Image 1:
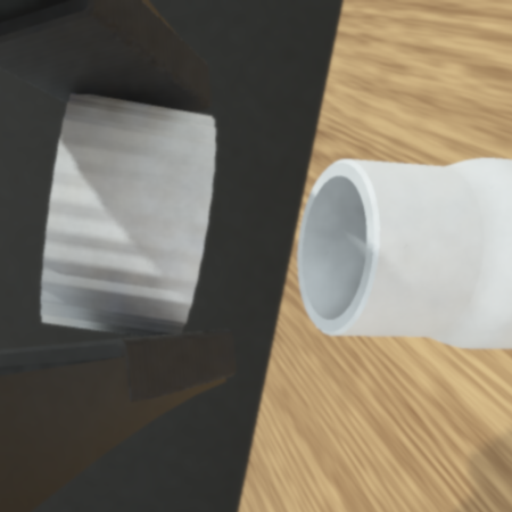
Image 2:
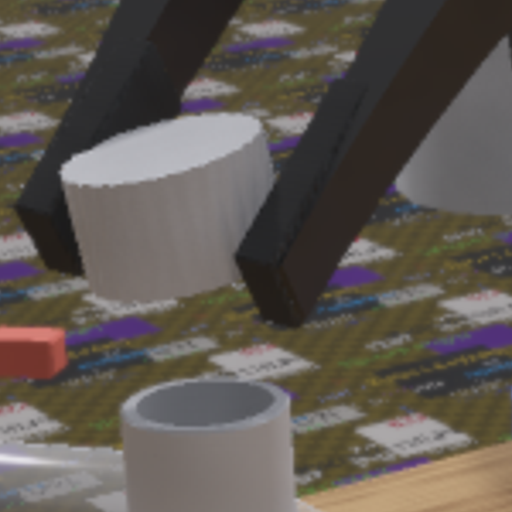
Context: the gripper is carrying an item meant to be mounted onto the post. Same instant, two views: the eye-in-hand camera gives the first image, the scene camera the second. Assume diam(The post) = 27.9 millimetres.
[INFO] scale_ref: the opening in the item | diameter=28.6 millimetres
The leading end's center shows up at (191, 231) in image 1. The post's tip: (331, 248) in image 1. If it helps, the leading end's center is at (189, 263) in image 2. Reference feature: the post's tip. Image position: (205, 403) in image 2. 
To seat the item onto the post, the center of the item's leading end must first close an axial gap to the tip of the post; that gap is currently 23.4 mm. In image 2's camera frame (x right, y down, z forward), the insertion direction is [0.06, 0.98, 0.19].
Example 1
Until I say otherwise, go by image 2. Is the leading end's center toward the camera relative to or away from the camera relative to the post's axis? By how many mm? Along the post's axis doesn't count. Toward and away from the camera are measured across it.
Away, 1 mm
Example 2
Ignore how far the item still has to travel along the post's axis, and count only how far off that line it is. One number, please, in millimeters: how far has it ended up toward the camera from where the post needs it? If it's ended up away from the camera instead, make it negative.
-1 mm
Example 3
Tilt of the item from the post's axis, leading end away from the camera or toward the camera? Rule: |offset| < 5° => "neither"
neither
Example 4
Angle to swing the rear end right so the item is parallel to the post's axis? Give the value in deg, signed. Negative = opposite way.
10
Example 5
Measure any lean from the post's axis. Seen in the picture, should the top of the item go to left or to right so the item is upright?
right
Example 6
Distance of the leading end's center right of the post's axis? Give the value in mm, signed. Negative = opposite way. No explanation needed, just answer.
-1
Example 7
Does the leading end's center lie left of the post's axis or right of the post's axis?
Left
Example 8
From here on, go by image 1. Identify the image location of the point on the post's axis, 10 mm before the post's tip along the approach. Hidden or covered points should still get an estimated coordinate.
(272, 246)
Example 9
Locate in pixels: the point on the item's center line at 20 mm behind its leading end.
(59, 210)
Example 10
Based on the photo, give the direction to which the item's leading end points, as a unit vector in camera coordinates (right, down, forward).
[0.98, 0.14, 0.11]
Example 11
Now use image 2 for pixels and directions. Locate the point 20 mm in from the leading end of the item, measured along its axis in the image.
(161, 148)
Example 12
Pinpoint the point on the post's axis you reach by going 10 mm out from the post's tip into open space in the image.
(201, 344)
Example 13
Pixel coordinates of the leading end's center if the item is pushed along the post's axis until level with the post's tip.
(198, 400)
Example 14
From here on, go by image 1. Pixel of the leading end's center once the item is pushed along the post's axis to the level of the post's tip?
(333, 238)
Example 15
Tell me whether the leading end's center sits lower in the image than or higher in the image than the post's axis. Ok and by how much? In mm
Higher, 2 mm
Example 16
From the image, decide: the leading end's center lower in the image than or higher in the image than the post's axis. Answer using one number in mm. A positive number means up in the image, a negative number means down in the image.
2
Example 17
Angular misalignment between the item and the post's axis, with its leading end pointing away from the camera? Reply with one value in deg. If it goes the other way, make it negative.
-8
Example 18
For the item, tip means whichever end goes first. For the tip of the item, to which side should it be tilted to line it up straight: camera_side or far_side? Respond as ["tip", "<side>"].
["tip", "far_side"]
